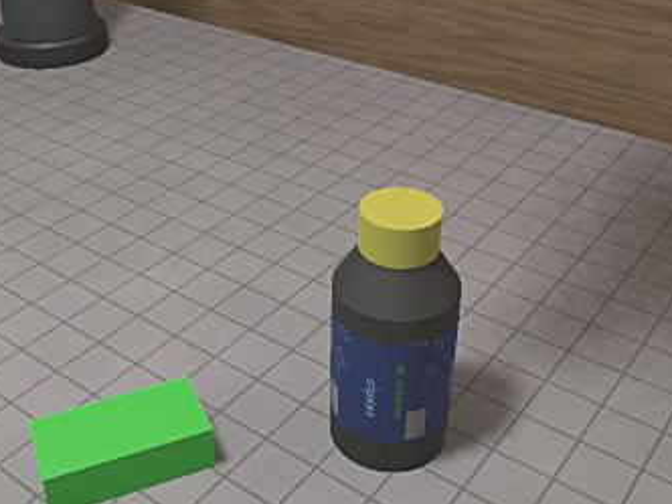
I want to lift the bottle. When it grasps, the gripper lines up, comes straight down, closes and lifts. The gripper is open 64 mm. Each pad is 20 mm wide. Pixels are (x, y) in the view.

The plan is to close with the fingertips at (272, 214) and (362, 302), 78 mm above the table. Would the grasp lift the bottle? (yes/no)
no
